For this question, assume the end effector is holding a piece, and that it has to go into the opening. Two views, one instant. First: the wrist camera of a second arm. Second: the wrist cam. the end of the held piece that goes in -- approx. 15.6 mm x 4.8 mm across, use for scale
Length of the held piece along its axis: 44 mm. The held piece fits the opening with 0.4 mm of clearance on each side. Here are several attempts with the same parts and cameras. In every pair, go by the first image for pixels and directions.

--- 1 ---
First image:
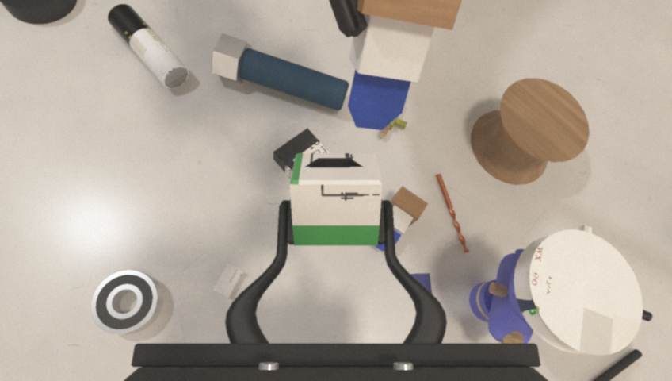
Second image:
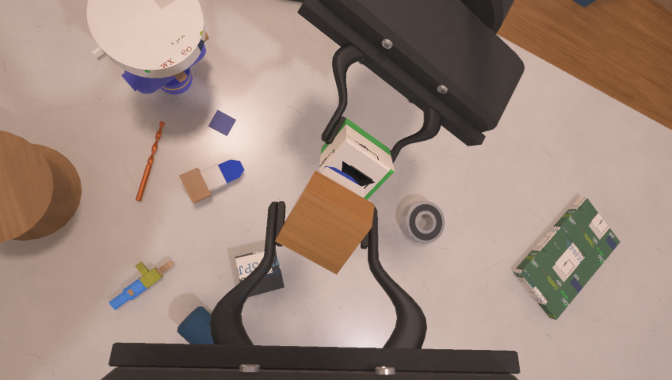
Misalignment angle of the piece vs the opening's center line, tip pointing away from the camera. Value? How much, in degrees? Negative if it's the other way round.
0
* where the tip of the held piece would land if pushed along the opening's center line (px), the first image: (366, 167)
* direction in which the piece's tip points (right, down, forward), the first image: [-0.18, 0.83, 0.52]
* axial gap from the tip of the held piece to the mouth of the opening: 13 mm

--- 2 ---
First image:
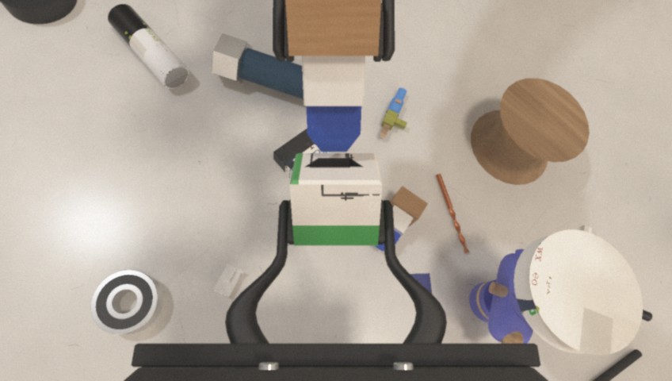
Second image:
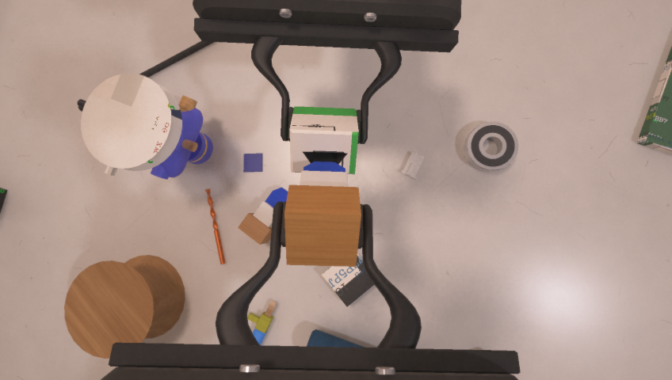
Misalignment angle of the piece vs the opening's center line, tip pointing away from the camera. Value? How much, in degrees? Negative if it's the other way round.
0
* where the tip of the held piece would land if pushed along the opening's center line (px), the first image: (334, 162)
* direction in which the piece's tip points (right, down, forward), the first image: [0.00, 0.85, 0.52]
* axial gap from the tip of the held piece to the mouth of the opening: 4 mm
